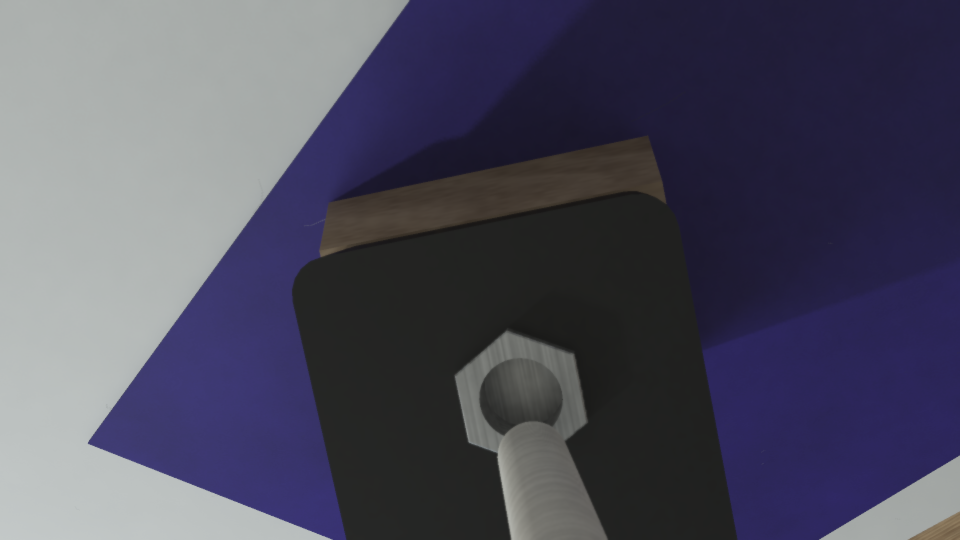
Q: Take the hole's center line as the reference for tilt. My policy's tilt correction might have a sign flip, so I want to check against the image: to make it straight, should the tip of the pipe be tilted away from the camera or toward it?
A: The tip should be tilted toward the camera.
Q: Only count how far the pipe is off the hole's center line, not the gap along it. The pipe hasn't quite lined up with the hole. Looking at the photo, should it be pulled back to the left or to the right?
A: It should be pulled back to the left.
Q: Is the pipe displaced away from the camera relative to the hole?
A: Yes
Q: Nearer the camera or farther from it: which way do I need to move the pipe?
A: Nearer the camera.
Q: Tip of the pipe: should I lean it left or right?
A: Right.
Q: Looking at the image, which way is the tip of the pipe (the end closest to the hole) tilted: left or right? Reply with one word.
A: left
